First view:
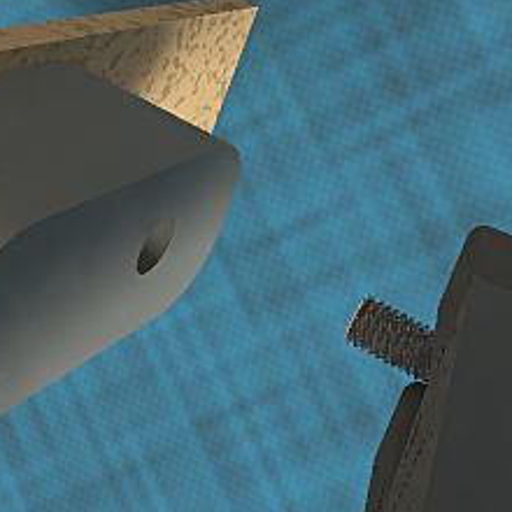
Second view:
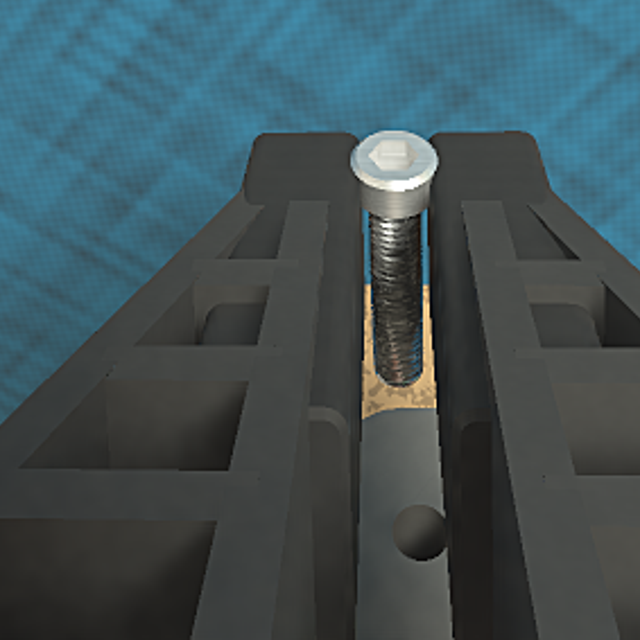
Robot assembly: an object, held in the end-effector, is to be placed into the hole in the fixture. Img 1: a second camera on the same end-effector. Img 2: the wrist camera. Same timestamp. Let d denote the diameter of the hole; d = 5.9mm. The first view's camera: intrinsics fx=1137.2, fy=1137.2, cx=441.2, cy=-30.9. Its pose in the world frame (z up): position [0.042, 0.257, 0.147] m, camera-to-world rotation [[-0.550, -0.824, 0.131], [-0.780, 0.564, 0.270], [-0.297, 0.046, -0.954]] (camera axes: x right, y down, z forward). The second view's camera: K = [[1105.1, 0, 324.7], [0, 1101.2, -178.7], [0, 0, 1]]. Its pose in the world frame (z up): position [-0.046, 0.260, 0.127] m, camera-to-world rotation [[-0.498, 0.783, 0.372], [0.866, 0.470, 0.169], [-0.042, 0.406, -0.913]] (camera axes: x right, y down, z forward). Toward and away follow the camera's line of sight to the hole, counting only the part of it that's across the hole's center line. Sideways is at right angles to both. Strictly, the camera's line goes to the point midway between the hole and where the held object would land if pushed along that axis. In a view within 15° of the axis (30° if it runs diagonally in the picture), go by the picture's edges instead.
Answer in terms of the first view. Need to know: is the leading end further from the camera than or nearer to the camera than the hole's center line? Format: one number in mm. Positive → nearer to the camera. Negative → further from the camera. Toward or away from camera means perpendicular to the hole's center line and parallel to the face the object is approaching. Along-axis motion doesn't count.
-1.8
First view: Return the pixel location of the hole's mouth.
(156, 245)
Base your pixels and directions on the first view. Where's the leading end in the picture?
(356, 317)
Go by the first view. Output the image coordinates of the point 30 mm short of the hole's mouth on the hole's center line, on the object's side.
(431, 399)
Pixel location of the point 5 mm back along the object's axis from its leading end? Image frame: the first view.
(403, 342)
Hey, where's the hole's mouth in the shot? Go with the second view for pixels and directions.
(420, 532)
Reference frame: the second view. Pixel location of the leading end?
(398, 367)
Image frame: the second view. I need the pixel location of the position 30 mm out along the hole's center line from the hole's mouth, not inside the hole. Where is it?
(418, 321)
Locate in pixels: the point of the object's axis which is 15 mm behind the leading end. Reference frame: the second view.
(396, 253)
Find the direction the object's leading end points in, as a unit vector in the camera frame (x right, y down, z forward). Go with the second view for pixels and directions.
[0.04, 0.91, 0.40]
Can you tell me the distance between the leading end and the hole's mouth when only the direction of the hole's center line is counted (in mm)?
20.2
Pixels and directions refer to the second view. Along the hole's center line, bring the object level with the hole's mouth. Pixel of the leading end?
(401, 502)
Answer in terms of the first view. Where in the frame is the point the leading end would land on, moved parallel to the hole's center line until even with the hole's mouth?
(179, 219)
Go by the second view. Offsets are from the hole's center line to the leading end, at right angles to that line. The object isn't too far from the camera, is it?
Yes, it is.
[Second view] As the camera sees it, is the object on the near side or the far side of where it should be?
the far side
